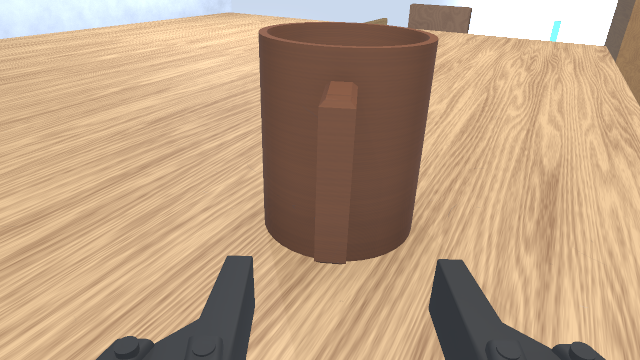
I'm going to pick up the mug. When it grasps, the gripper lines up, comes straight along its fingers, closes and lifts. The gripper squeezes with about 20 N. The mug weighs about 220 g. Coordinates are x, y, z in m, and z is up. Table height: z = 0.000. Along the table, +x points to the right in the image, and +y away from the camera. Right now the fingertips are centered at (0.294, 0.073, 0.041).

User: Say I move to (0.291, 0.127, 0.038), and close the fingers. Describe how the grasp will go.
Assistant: It's held firmly, and lifts cleanly.
